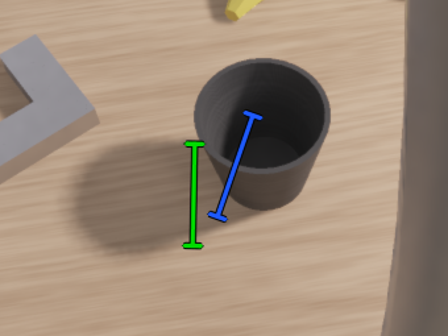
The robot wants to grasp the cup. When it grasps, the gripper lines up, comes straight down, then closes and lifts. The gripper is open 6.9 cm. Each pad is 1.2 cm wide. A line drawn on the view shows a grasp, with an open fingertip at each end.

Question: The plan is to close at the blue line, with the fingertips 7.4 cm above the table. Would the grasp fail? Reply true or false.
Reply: true
